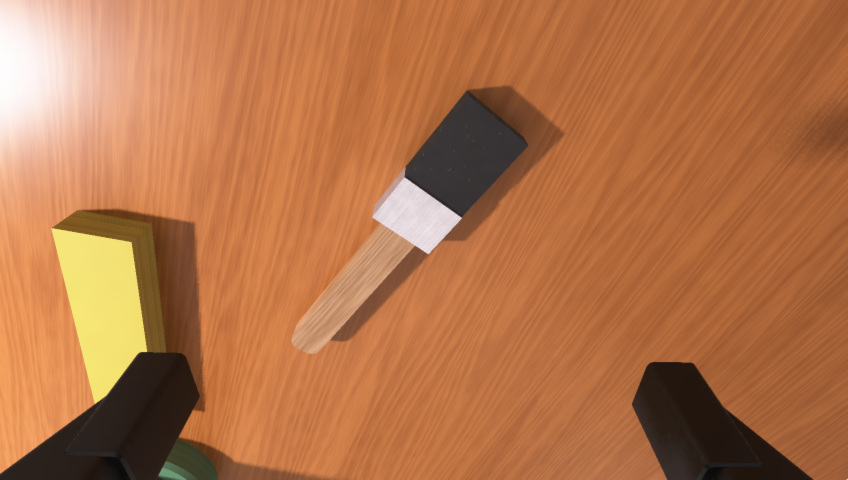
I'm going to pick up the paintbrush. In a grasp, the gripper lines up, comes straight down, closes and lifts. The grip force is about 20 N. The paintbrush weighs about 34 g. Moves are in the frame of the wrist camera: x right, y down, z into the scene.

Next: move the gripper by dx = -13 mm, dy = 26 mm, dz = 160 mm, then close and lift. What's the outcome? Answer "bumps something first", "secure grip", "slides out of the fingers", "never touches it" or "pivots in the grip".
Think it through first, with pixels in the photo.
Open fingertips: (312, 336) and (485, 340)
Their height above the table: 6 mm
Way in: a finger hits the paintbrush at (296, 347).
Answer: bumps something first

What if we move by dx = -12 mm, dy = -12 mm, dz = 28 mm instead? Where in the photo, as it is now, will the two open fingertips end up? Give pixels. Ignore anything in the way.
(202, 303) and (550, 310)
